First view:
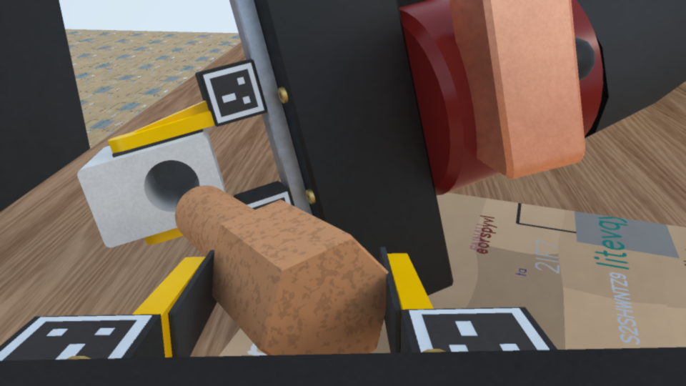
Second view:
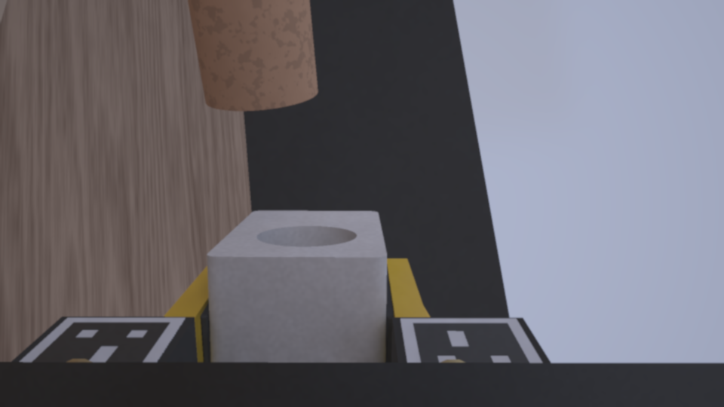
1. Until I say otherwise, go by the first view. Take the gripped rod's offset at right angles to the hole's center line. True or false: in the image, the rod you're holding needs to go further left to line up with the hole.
True
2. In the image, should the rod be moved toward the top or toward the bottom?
Top
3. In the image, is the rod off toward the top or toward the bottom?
Bottom
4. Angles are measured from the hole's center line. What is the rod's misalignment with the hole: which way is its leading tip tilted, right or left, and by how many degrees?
Left, 16 degrees
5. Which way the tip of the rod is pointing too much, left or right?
It points too much to the left.
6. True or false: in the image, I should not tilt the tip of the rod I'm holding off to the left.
True
